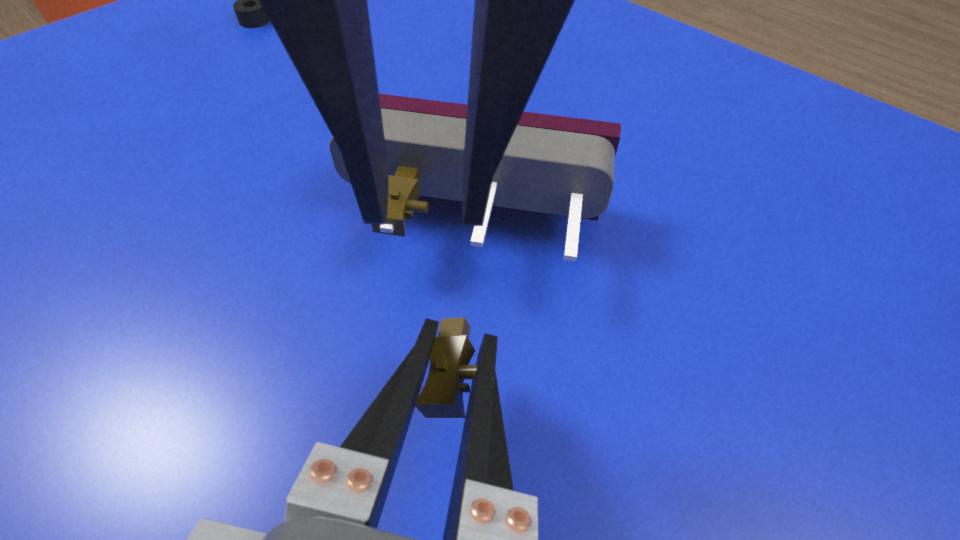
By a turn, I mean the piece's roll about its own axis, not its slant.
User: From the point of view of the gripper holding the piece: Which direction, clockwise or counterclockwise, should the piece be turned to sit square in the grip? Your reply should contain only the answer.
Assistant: Clockwise

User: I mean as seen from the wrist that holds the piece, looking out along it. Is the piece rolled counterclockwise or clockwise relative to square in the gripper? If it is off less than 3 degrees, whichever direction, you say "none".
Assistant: Counterclockwise

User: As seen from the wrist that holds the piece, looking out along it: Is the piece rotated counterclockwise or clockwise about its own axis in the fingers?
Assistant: Counterclockwise
